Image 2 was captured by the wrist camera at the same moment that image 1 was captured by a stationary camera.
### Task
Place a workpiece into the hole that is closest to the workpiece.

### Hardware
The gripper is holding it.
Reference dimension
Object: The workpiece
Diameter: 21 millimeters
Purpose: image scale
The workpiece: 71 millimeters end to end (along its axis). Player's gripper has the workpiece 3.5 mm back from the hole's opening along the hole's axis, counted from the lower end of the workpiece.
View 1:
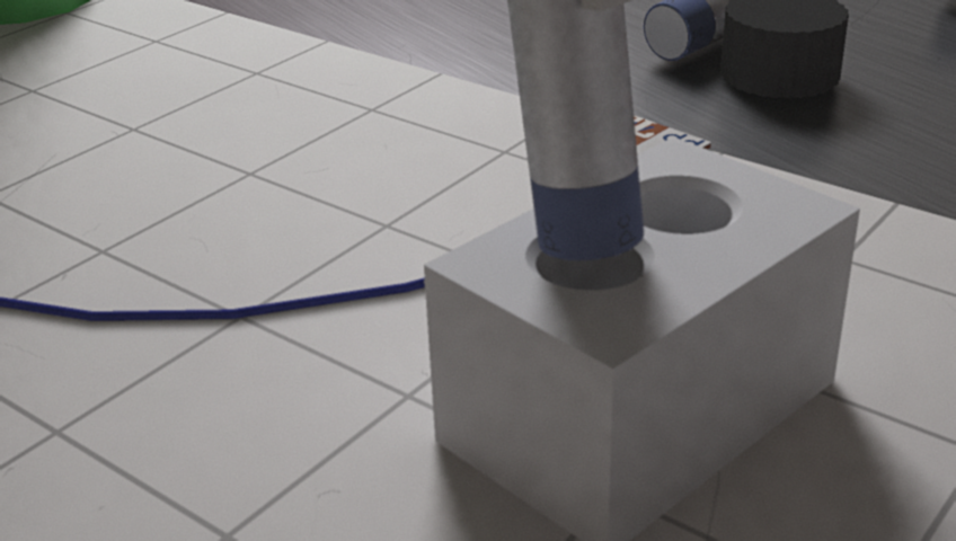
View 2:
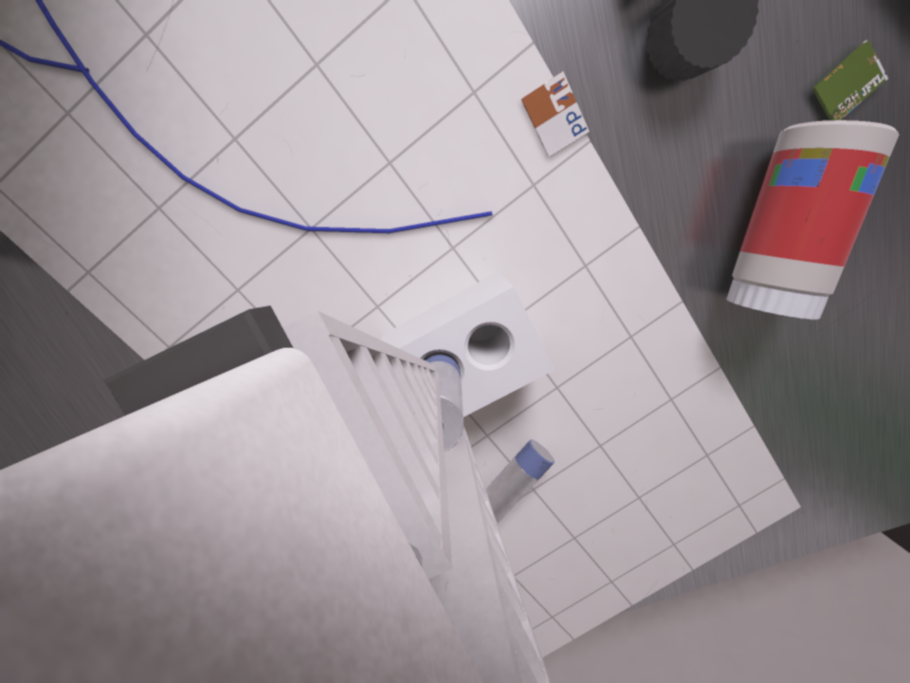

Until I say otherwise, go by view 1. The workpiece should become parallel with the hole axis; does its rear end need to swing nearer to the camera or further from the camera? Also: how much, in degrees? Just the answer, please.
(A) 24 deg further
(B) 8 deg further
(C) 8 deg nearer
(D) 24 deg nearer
C
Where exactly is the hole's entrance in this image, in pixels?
[589, 255]
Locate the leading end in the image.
[591, 239]
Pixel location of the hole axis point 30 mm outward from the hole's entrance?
[592, 117]
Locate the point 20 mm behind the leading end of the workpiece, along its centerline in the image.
[580, 144]
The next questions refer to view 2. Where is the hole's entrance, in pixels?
[439, 373]
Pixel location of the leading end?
[440, 375]
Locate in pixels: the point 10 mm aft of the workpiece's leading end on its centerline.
[439, 380]
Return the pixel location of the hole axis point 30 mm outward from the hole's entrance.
[441, 399]
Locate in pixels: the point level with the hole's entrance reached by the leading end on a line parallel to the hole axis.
[439, 372]
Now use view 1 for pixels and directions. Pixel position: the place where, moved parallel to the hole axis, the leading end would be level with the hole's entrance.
[590, 254]
